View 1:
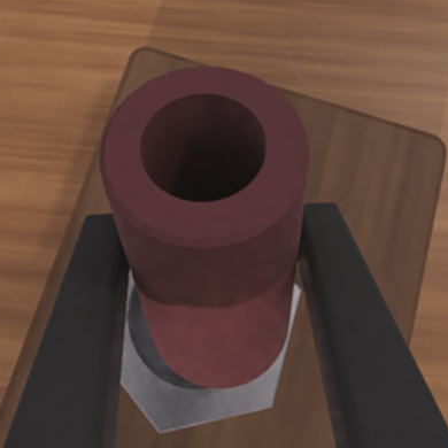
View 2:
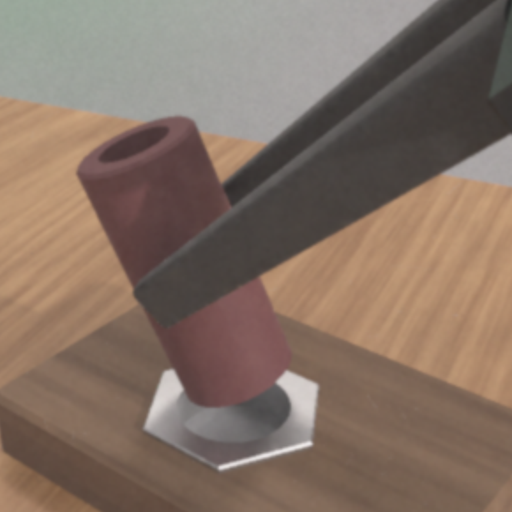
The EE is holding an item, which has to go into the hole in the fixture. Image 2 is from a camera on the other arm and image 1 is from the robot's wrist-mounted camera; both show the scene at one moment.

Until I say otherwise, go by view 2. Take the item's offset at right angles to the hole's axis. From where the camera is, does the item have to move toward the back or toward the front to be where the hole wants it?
front
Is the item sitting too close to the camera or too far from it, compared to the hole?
Too far
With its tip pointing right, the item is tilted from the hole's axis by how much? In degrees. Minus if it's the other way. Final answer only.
21
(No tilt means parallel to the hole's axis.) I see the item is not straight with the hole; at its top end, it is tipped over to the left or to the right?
It is tipped to the left.
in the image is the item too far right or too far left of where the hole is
too far right
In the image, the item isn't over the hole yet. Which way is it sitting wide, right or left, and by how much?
Right, 1 mm
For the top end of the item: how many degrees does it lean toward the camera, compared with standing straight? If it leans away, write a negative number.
-4°
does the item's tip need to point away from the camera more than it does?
yes
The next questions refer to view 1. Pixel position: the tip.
x=218, y=312
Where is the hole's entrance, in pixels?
x=195, y=314
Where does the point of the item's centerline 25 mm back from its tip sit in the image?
x=213, y=260
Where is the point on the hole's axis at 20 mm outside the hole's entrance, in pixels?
x=196, y=317
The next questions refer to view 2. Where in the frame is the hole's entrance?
x=233, y=405
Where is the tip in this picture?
x=238, y=371
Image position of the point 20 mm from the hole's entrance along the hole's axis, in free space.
x=233, y=337
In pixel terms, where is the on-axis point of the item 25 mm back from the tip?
x=199, y=286
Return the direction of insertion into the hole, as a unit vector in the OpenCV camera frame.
[-0.01, 0.84, 0.54]
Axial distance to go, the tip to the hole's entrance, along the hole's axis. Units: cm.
0.7 cm
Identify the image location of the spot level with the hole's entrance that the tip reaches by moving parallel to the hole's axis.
x=238, y=393
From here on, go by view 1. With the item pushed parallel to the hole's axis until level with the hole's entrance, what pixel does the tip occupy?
x=217, y=311
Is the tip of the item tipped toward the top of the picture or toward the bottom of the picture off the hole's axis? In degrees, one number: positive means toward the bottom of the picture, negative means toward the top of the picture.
21
